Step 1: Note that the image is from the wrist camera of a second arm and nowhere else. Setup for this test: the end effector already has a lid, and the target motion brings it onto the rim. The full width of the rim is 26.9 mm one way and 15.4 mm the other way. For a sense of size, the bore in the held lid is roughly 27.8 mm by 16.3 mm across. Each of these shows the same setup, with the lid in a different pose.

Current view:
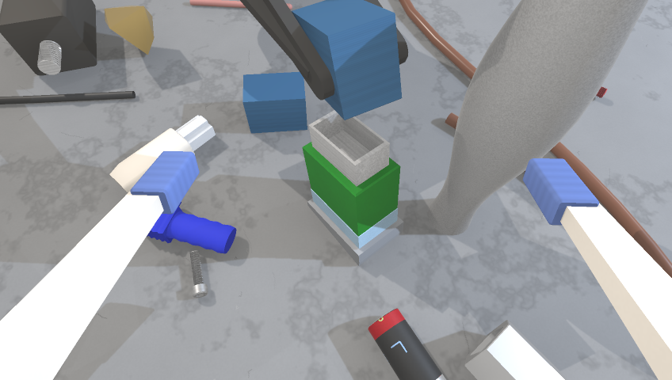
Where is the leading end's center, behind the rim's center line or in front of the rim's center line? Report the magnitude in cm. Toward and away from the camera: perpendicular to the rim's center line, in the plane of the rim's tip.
in front, 0.04 cm
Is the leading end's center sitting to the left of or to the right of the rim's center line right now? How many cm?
right, 0.25 cm
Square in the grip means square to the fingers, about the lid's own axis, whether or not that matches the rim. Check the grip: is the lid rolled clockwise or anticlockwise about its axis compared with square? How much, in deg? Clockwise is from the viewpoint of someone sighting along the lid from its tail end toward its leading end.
clockwise, 7°
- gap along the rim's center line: 1.86 cm

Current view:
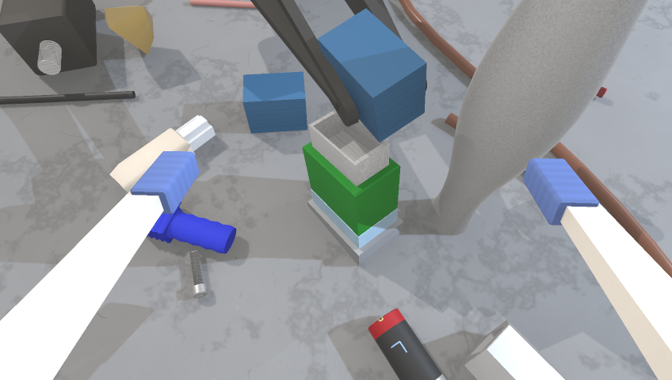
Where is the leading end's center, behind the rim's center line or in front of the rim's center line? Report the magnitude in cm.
behind, 0.87 cm
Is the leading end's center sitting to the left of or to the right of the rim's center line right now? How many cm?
right, 1.05 cm
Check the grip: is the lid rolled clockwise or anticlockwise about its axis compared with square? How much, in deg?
anticlockwise, 6°
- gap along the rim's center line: 0.71 cm
